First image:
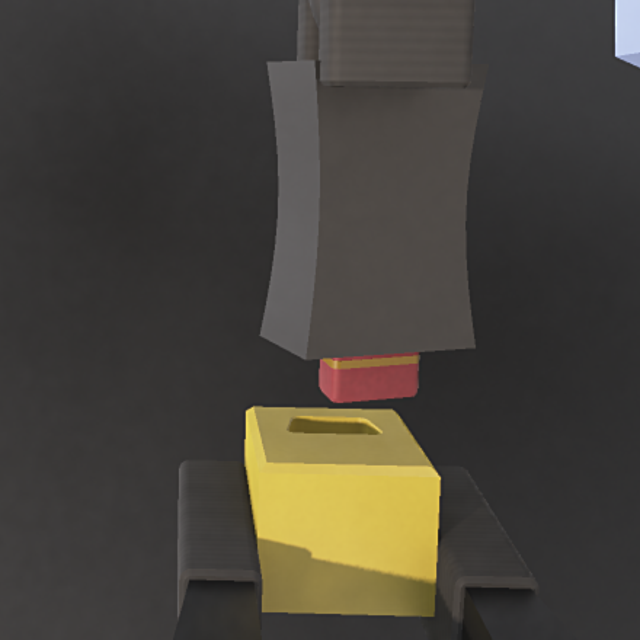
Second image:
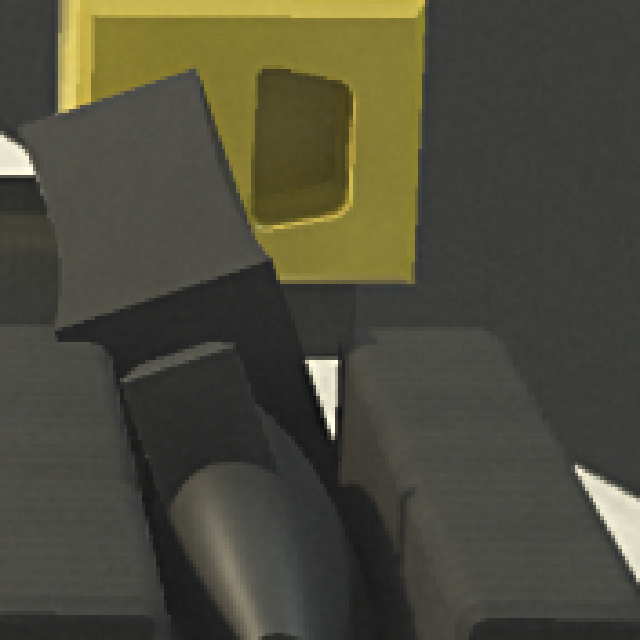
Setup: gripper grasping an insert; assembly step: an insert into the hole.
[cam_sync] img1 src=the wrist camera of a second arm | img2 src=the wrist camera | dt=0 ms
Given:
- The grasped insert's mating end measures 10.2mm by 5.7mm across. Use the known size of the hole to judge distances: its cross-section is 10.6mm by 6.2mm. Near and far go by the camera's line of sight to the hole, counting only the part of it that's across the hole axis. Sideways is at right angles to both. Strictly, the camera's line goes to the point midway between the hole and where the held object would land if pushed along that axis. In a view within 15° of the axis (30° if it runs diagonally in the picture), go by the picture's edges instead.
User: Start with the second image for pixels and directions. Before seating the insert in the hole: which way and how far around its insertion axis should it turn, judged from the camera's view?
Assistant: clockwise 20°
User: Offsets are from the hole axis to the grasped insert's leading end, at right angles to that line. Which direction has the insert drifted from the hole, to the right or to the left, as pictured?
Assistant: It has drifted to the left.
